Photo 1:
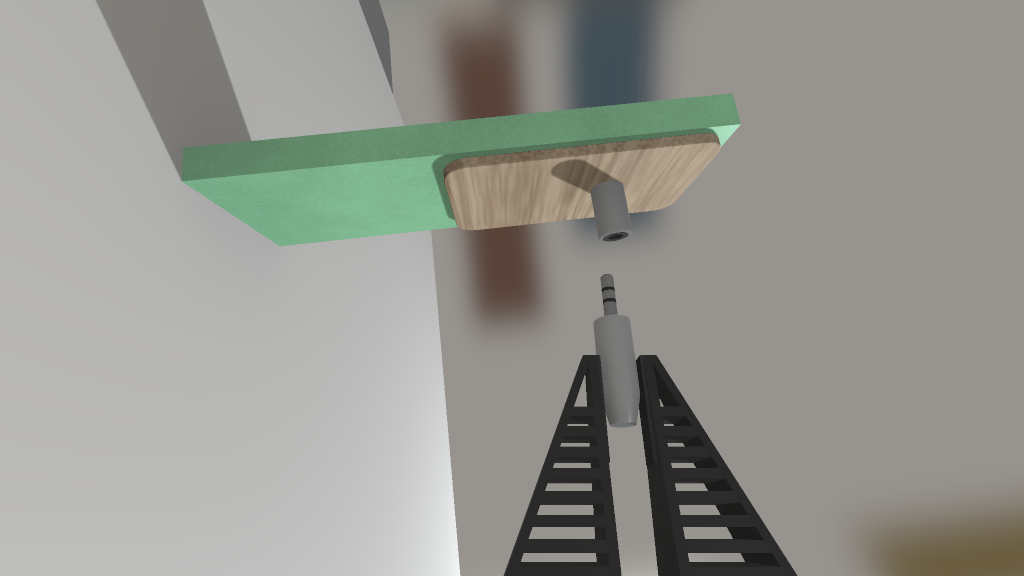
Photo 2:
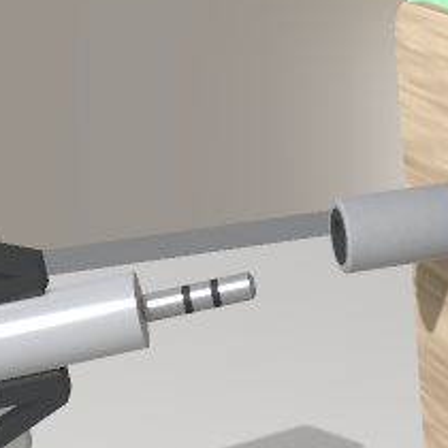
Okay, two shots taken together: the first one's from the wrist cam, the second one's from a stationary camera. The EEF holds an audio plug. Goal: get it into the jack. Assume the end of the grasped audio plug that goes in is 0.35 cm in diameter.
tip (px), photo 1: (606, 275)
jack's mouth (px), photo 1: (615, 236)
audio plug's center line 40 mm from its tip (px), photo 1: (622, 422)
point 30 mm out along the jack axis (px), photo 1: (634, 341)
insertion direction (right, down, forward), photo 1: [-0.12, -0.97, 0.23]
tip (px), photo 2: (254, 284)
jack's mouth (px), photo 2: (338, 236)
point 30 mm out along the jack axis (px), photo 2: (98, 272)
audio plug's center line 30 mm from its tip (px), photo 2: (10, 338)
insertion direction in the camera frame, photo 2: [0.91, -0.09, 0.41]
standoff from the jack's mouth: 11.1 mm
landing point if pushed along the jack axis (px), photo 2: (341, 271)
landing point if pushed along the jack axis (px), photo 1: (600, 238)
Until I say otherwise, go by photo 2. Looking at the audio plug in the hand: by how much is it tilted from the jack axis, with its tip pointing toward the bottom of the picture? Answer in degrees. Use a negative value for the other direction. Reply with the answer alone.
-4
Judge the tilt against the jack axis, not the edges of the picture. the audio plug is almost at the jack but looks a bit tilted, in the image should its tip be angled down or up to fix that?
its tip should be angled down.
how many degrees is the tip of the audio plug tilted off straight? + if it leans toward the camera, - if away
+16°
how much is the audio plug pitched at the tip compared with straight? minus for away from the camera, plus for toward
+16°
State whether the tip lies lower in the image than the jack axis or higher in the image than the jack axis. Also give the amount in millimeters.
lower, 4.4 mm
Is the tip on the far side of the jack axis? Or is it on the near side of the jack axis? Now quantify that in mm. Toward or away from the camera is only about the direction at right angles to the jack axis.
far side, 1.1 mm
